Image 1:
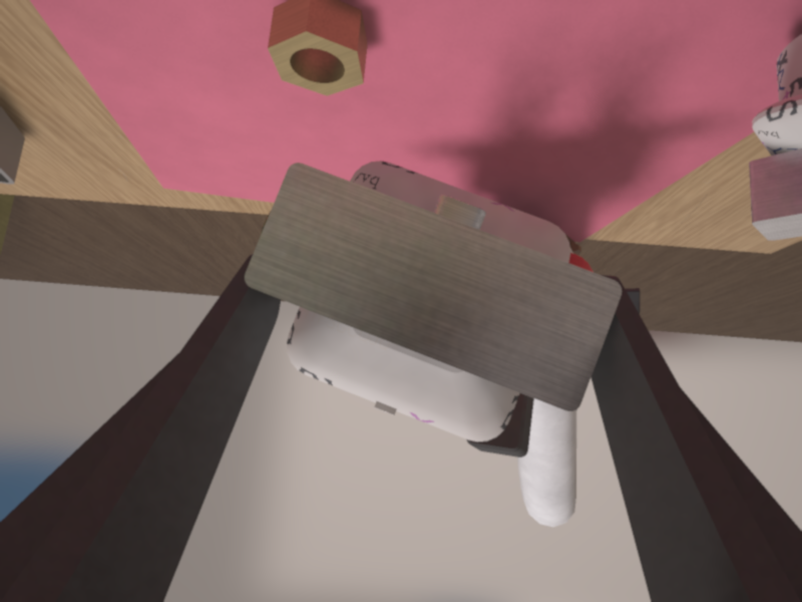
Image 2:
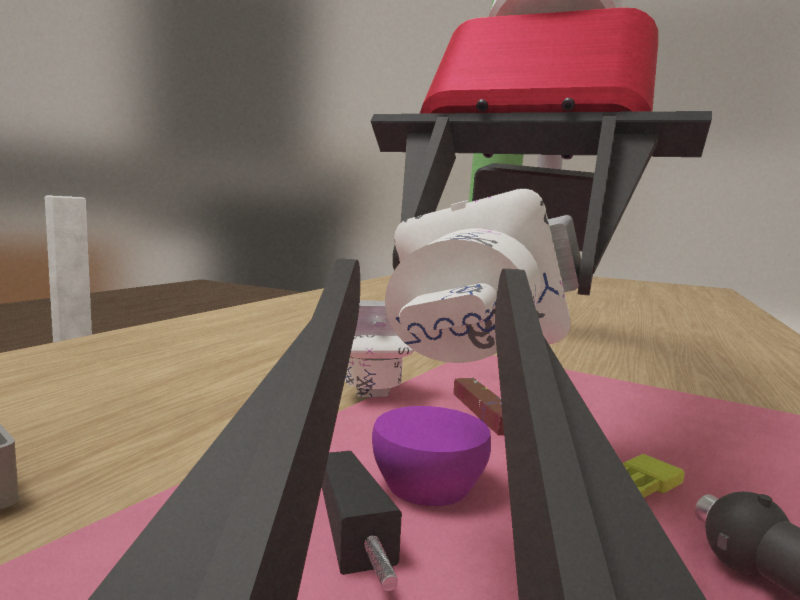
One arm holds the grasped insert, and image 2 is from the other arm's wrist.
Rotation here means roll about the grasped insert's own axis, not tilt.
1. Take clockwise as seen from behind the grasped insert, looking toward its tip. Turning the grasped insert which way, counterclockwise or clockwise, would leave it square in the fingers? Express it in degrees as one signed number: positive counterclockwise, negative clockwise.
+17
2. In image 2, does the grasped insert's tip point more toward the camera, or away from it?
toward
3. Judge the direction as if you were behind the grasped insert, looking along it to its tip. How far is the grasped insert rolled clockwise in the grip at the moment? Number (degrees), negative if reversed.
+17
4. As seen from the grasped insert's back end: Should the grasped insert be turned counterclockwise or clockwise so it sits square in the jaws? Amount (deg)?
17° counterclockwise
